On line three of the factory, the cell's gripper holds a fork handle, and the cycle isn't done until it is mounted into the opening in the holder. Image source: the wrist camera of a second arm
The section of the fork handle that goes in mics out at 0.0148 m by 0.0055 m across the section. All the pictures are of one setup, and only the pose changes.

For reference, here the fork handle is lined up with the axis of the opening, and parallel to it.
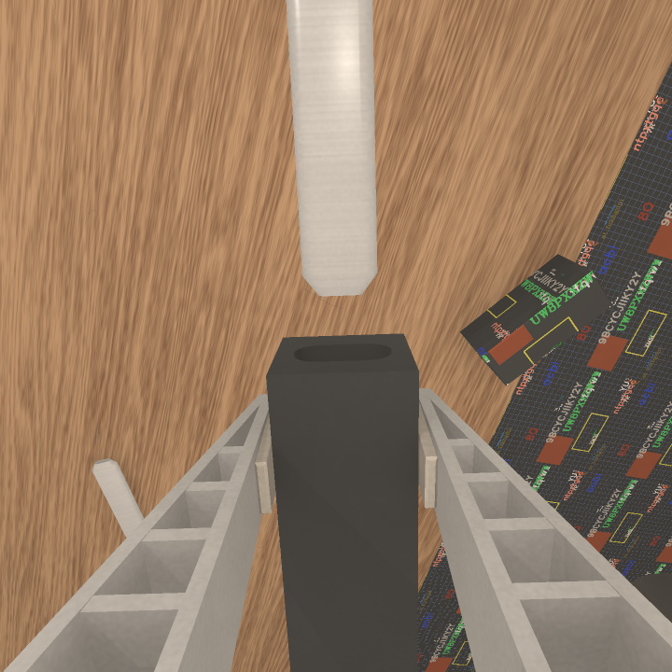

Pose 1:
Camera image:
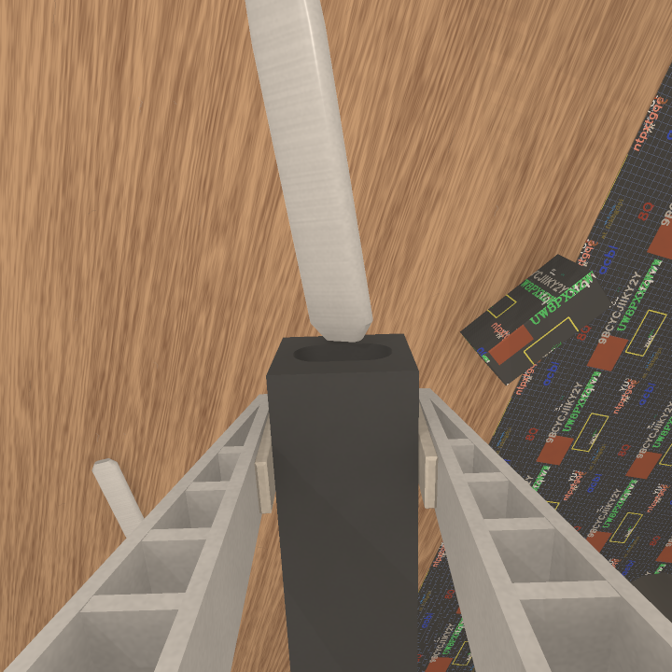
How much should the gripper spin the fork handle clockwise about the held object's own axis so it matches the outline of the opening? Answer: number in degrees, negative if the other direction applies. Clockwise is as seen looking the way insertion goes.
-31
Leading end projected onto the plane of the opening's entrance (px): (344, 344)
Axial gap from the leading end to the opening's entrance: 1.4 mm

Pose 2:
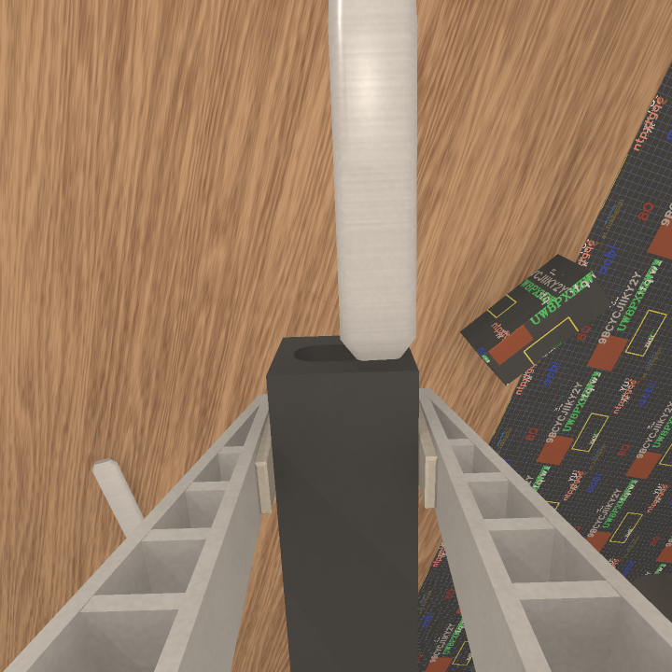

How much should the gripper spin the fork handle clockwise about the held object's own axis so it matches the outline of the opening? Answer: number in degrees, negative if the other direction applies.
3
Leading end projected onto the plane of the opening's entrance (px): (378, 357)
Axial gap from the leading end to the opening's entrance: 0.1 mm

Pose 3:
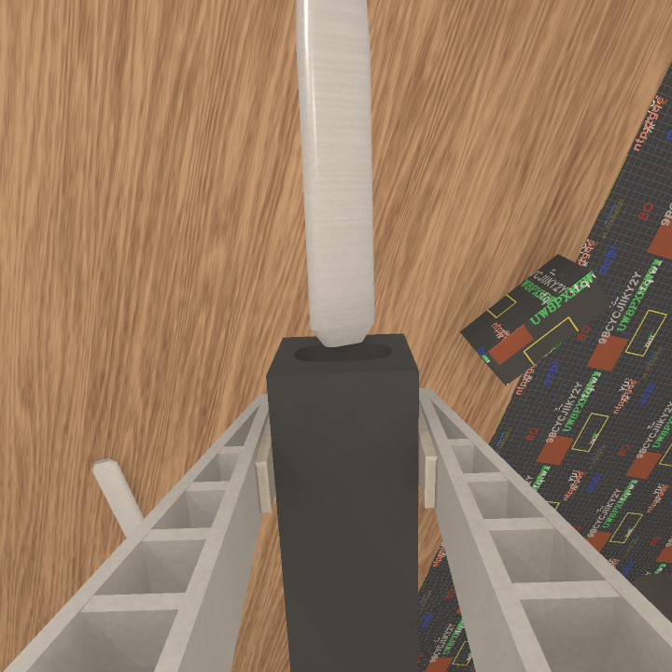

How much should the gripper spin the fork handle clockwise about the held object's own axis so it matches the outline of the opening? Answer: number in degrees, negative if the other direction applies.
29
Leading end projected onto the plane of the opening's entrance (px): (343, 344)
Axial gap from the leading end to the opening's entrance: 0.4 mm

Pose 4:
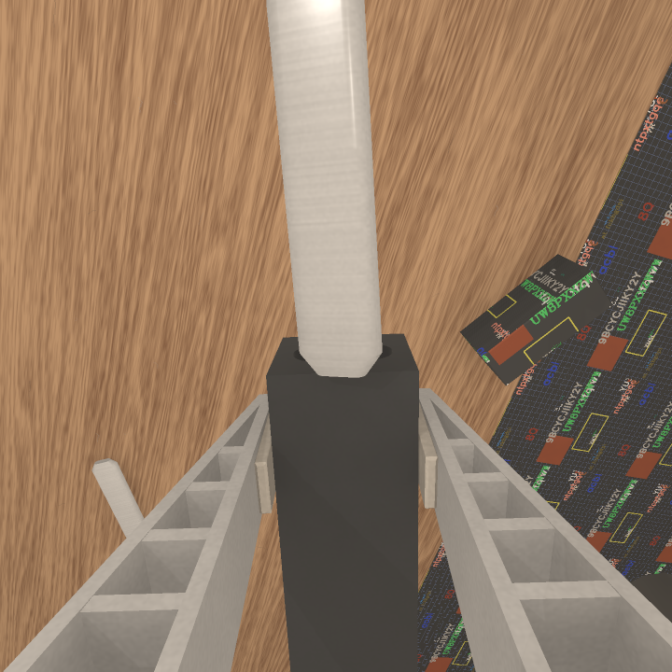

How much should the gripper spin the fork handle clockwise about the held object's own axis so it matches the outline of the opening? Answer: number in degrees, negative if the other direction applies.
-18
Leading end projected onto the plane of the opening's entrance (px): (342, 380)
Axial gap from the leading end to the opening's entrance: 1.2 mm

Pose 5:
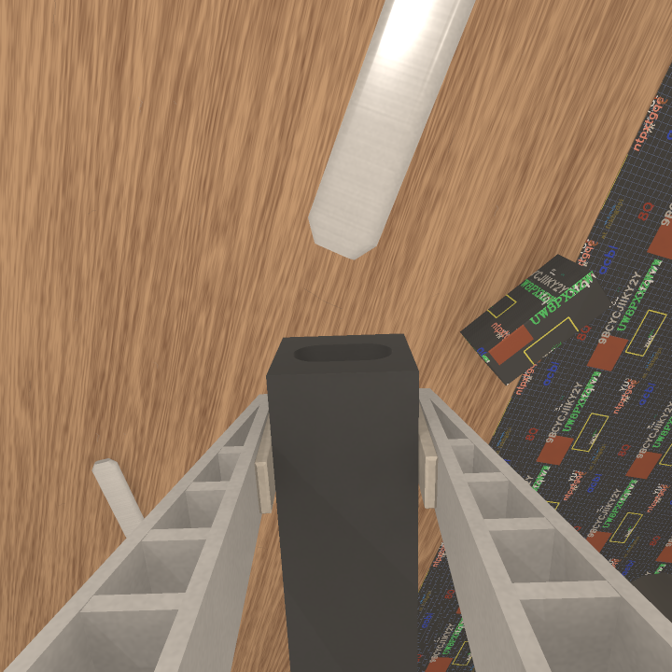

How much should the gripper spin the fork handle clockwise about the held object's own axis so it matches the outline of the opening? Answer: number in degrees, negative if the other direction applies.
-19
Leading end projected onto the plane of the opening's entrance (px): (338, 351)
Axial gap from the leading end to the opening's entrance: 20.6 mm

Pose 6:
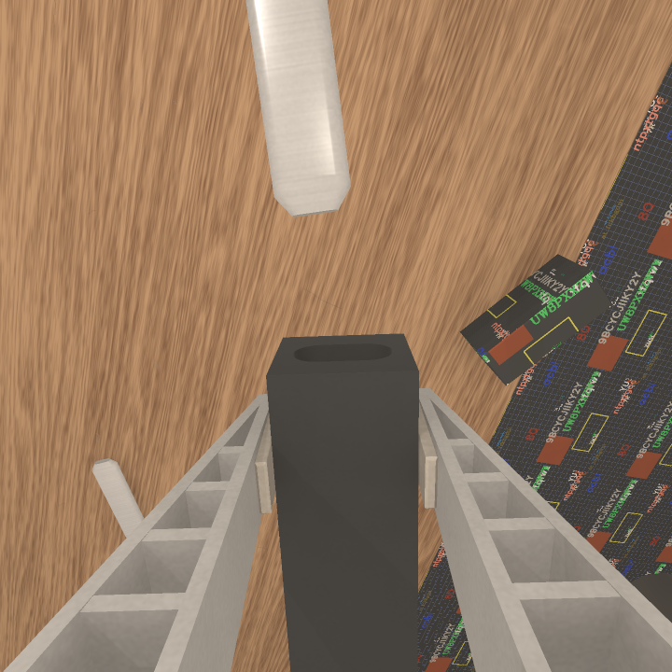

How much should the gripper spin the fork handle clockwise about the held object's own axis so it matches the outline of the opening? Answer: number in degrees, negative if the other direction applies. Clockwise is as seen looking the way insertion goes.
-1
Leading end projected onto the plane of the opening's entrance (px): (322, 352)
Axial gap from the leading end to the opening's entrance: 27.9 mm

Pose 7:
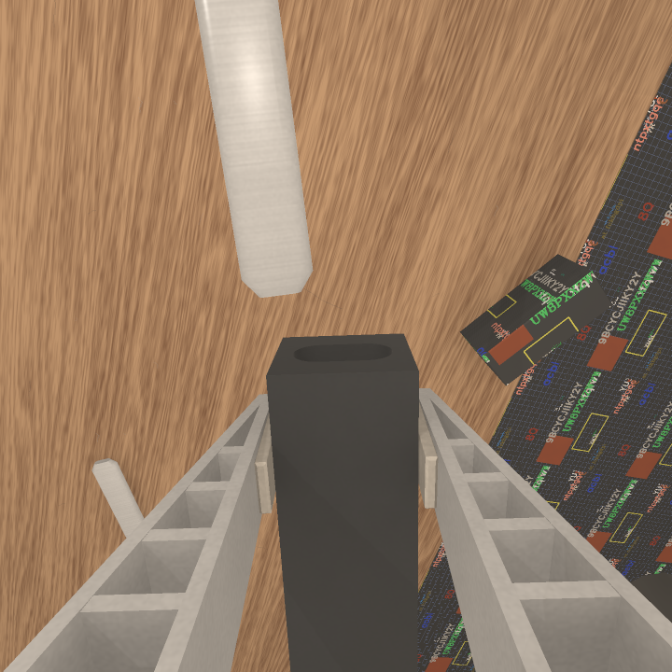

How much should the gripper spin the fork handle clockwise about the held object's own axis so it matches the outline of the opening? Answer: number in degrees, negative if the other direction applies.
7
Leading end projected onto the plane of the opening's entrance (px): (284, 347)
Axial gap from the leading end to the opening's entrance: 11.7 mm
